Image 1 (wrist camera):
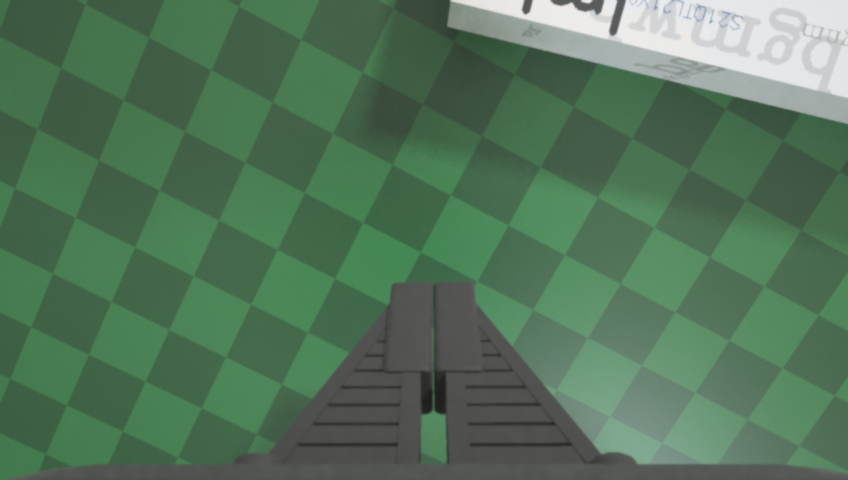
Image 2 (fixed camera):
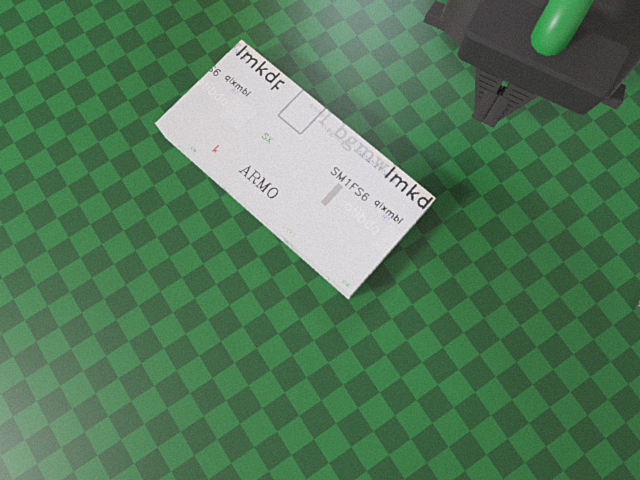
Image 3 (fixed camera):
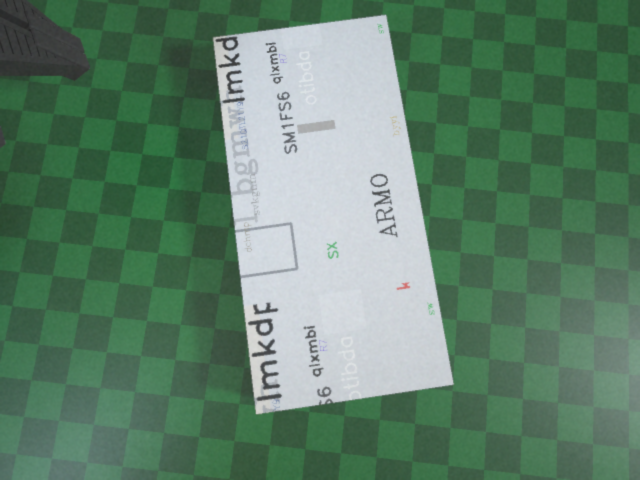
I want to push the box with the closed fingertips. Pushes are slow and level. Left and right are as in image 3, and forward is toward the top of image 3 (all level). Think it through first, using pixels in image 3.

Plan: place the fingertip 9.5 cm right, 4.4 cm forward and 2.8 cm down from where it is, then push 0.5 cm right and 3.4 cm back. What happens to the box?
Center of mass: (325, 205)
Path: (296, 13) to (305, 73)
The line of the push goes through the center of mass.
That leaves almost no lever to turn it.
Answer: It slides along with almost no turn.
